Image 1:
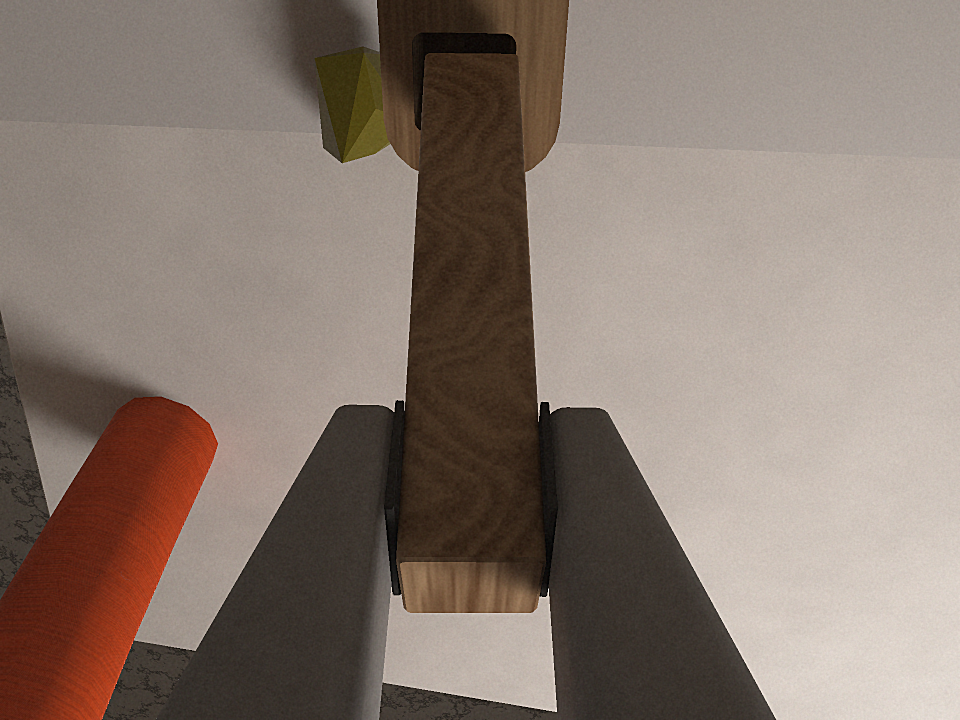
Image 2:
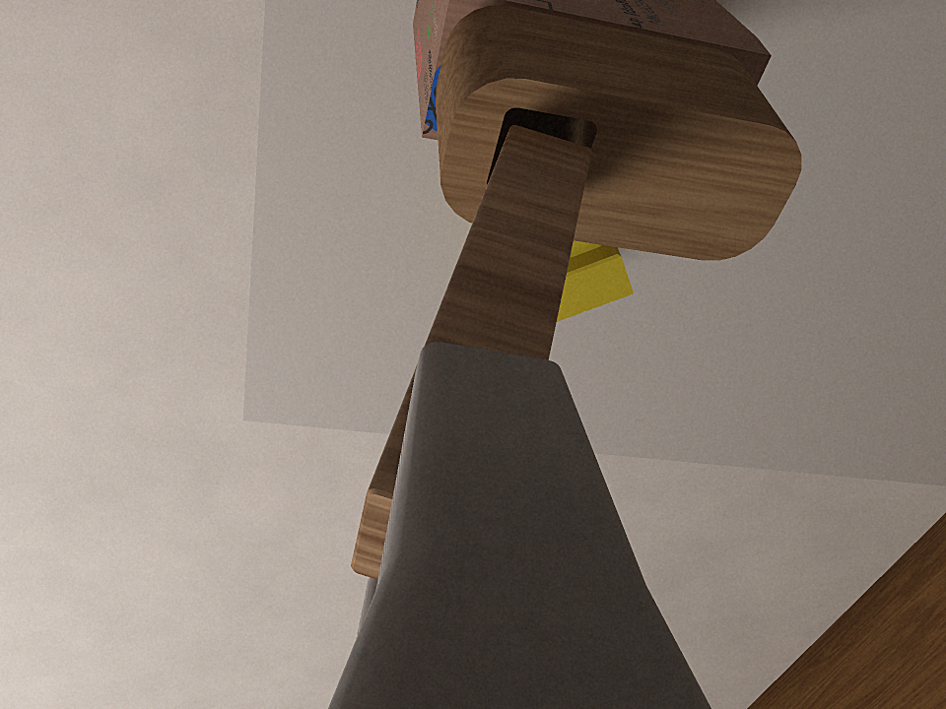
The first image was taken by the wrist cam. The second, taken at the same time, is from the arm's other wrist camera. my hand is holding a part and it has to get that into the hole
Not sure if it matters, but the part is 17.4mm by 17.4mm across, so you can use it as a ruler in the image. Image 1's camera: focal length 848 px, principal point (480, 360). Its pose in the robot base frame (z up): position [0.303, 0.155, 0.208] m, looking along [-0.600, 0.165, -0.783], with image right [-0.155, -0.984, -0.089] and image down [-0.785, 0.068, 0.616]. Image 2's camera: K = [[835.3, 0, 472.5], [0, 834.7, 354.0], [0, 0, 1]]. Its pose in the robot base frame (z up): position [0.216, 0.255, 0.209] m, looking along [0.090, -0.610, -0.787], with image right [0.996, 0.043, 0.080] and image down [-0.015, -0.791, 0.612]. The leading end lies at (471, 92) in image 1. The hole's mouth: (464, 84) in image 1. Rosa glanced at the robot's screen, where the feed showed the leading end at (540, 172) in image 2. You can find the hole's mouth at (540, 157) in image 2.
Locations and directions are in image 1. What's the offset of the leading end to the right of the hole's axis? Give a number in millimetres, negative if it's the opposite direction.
2
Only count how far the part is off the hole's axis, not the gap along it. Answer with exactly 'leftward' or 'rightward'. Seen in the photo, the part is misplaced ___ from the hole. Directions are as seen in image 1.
rightward
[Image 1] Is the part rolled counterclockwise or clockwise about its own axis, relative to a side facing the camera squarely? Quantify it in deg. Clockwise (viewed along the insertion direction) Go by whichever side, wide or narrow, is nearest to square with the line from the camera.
0°
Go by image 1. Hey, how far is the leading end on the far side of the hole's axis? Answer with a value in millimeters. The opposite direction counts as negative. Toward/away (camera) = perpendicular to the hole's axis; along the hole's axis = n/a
0
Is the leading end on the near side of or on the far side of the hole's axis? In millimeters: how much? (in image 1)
0 mm
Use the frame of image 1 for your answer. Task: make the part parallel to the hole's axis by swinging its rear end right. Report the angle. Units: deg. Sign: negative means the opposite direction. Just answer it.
-1
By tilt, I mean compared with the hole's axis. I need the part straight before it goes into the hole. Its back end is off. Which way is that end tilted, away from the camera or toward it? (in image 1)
Away from the camera.
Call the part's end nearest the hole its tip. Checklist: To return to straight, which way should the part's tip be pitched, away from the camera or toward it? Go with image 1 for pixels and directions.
The tip should be pitched 15° away from the camera.
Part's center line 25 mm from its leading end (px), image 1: (471, 180)
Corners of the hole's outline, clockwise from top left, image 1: (411, 32), (516, 33), (512, 133), (414, 132)
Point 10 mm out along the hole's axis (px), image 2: (546, 182)
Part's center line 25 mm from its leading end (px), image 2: (522, 234)
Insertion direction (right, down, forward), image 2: [-0.06, -0.68, 0.73]
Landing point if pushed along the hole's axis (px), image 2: (538, 163)
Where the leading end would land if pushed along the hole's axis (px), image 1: (471, 85)
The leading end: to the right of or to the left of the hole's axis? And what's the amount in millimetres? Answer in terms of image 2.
1 mm left
